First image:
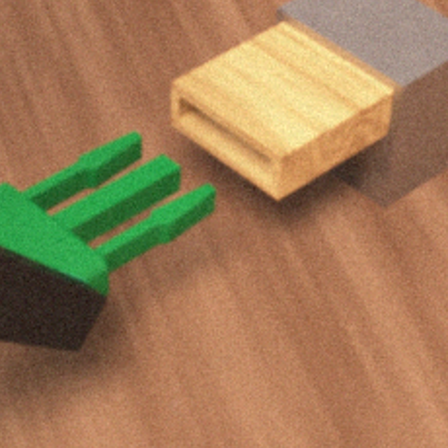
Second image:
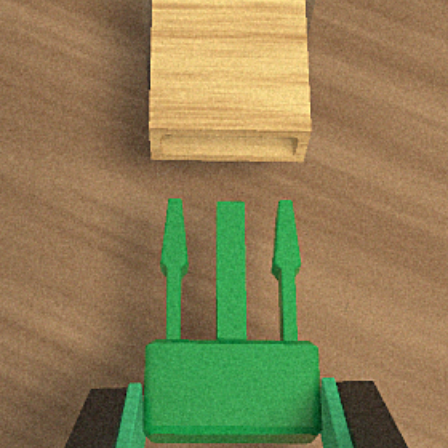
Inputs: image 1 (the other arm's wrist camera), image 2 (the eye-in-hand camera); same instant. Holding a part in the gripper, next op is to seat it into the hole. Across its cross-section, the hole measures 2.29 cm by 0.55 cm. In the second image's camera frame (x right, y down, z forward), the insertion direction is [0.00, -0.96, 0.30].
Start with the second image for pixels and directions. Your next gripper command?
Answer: It's lined up and straight, so guide it straight in.

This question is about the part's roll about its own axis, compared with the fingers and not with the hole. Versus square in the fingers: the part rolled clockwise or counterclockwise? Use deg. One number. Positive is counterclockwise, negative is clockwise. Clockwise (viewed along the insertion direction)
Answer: -4

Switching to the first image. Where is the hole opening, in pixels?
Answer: [224, 140]

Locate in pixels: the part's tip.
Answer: [173, 170]

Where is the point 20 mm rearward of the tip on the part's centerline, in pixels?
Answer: [80, 223]

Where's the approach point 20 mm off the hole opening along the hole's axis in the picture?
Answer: [134, 191]

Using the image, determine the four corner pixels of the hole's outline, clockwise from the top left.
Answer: [178, 94], [273, 160], [271, 187], [178, 121]

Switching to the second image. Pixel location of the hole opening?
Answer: [228, 145]

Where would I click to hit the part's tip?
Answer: [229, 207]

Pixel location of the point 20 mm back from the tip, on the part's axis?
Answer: [230, 320]

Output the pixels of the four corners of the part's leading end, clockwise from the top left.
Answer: [168, 198], [292, 200], [288, 215], [168, 213]

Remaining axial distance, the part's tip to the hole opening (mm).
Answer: 11 mm

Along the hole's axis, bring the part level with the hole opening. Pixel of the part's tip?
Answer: [229, 146]

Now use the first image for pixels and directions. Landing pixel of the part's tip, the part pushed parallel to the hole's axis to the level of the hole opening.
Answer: [224, 141]
